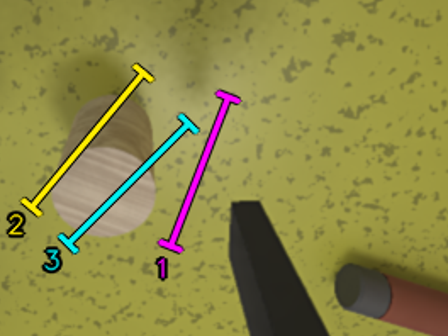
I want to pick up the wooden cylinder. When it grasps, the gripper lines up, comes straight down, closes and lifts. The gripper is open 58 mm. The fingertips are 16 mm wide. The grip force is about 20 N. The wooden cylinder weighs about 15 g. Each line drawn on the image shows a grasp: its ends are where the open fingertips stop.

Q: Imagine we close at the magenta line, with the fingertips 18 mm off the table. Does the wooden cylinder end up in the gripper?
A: No
